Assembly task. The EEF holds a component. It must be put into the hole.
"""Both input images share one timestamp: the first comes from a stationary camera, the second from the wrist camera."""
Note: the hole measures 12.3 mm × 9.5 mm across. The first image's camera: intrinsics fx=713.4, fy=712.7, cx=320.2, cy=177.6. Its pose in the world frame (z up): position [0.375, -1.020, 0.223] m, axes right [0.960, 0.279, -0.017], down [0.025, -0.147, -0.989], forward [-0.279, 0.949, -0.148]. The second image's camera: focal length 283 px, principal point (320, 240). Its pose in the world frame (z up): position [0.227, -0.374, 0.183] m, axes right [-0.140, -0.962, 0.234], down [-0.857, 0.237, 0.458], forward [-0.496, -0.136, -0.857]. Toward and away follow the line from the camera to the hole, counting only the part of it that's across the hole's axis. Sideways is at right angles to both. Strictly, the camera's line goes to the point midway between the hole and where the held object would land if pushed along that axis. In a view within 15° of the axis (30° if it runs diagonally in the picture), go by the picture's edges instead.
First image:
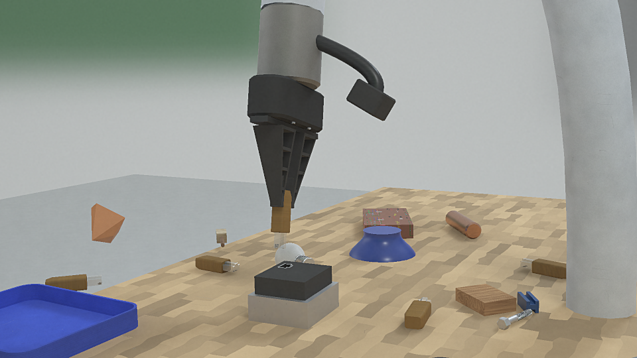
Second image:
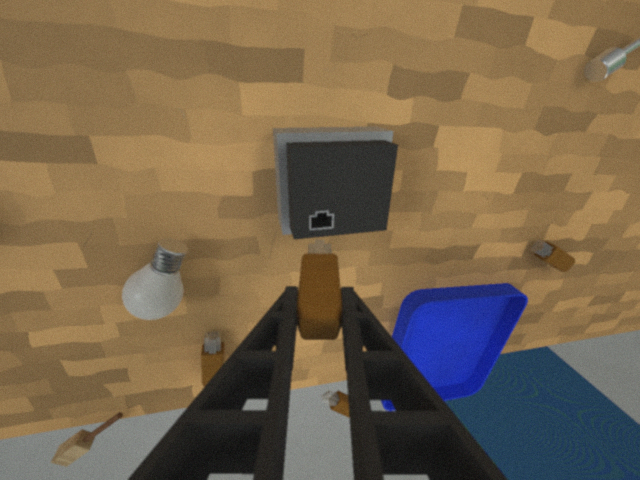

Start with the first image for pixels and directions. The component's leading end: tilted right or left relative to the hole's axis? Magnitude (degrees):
left, 4.4°
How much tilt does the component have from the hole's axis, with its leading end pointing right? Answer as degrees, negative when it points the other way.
-4.4
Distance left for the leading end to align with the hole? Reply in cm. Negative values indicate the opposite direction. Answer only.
-0.49
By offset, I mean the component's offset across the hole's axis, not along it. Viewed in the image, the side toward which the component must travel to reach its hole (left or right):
Right
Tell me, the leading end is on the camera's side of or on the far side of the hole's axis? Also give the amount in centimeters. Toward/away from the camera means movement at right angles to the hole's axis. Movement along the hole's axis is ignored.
far side, 0.81 cm
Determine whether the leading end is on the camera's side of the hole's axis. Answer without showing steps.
no
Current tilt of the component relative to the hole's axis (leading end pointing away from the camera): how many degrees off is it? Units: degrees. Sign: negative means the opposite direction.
-13.1
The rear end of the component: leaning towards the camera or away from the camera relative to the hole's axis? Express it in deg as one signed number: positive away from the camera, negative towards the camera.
+13.1
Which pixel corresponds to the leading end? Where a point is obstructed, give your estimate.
(279, 248)
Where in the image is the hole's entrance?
(285, 265)
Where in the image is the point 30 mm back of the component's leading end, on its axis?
(281, 216)
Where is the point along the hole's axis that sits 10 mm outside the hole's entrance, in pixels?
(284, 255)
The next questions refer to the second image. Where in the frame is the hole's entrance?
(321, 222)
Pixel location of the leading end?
(319, 248)
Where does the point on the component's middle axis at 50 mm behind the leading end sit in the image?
(319, 318)
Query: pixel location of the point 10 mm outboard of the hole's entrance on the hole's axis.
(326, 229)
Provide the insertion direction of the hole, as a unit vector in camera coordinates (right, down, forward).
[-0.23, -0.46, 0.86]
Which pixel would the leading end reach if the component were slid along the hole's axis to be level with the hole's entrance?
(313, 235)
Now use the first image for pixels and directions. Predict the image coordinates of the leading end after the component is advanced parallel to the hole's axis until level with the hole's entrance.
(279, 263)
